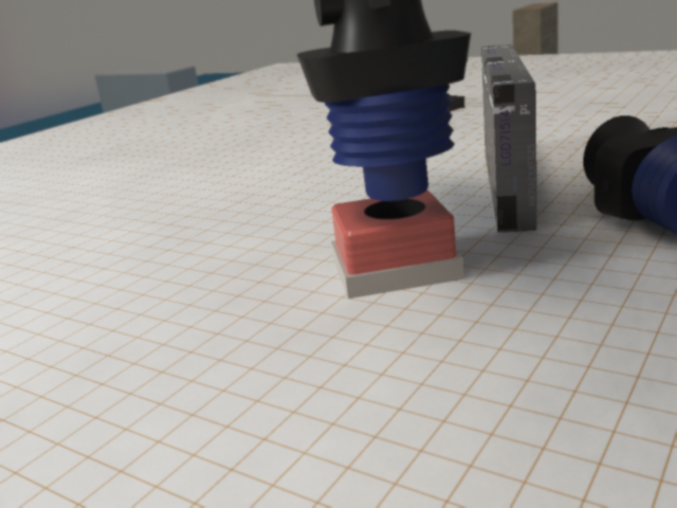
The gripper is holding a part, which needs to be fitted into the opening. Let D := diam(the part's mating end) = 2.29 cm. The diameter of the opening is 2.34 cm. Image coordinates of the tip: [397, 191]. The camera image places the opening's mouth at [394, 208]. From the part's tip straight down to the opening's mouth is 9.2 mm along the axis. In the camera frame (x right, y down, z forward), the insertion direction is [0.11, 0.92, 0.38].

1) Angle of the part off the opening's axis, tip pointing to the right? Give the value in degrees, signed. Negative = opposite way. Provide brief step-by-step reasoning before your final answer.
Tip at [397, 191]
50 mm back along its center line: [382, 48]
If it were straight, that would be at [384, 48]
The difference has a component of 2.9 px to the left
At about 3.0 px/mm, that's 2.9 / 3.0 = 1.0 mm
Its tail end leans asin(1.0 / 50) = 1° that way, so its tip points to the right
Answer: 1
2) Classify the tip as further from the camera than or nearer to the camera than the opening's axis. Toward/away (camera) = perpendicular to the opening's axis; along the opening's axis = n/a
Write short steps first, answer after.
Tip at [397, 191], opening at [394, 208]
Gap along the axis ≈ 9.2 mm
Pushed straight in, it lands at [399, 215]
Its miss has a component of 6.9 px nearer to the camera
Scale that way ≈ 0.9 px/mm
Offset = 6.9 / 0.9 = 7.7 mm
Answer: nearer
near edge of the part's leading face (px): [398, 200]
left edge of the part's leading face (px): [367, 194]
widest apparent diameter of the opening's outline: 62 px
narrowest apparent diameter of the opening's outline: 20 px
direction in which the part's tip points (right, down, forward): [0.13, 0.92, 0.36]
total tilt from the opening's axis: 2 degrees
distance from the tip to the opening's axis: 7.8 mm
